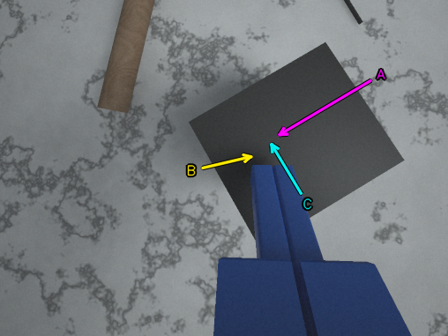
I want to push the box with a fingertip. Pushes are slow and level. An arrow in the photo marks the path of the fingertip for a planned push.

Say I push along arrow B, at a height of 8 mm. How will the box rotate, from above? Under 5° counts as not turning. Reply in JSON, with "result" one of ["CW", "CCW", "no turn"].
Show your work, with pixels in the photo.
The push goes from (202, 167) to (250, 156).
In the photo, it goes mostly right.
The center of mass is at (274, 137). Projected to the push's height, it's at (265, 136).
The push's line passes below the center of mass.
Pushing right, below the center of mass, turns it counterclockwise.
Answer: {"result": "CCW"}
